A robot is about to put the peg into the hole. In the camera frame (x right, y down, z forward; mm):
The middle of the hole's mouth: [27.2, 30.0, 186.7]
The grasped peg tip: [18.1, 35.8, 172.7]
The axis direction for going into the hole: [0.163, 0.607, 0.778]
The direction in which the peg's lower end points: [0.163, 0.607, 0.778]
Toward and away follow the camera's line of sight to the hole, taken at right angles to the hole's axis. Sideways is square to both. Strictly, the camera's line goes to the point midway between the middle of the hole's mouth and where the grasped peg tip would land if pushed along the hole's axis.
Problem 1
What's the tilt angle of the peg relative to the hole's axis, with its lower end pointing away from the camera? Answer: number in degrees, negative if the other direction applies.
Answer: 0
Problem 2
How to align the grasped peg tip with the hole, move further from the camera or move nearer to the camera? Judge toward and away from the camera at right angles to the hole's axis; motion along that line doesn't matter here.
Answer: Further
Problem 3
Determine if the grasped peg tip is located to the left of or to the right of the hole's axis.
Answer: Left
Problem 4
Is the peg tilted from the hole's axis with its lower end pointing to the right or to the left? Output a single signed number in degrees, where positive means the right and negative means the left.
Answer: 0
